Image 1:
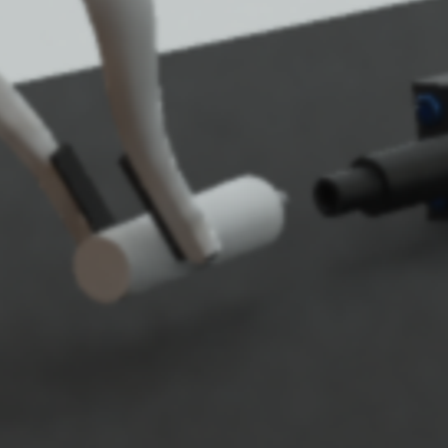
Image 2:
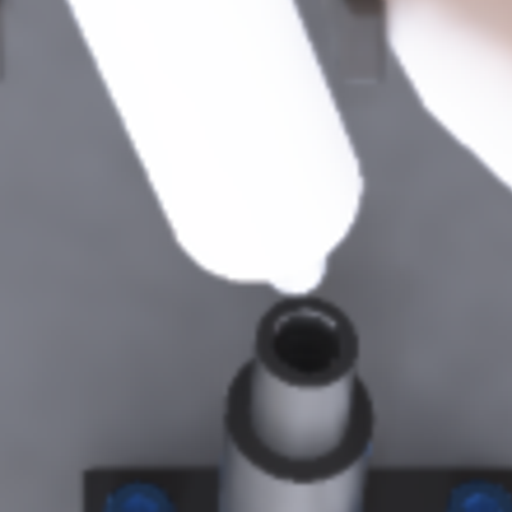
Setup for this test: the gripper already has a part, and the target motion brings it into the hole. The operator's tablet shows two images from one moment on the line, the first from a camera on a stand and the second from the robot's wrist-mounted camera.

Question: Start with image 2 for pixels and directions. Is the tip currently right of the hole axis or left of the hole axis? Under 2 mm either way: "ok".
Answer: ok
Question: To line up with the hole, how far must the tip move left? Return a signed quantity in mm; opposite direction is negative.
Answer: -1
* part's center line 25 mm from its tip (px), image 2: (209, 63)
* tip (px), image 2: (297, 268)
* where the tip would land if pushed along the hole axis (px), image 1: (331, 188)
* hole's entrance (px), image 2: (306, 341)
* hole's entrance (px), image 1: (327, 197)
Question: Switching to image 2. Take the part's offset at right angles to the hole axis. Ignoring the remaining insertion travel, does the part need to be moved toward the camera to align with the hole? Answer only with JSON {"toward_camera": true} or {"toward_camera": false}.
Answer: {"toward_camera": false}
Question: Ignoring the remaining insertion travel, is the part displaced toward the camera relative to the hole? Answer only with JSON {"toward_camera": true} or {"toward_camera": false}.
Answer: {"toward_camera": true}
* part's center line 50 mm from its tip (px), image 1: (132, 257)
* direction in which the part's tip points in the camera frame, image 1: [0.44, -0.25, 0.86]
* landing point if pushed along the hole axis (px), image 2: (288, 364)
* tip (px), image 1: (280, 201)
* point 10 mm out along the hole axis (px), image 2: (314, 270)
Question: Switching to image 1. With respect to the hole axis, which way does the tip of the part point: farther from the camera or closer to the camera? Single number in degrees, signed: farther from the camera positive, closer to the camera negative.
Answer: 16
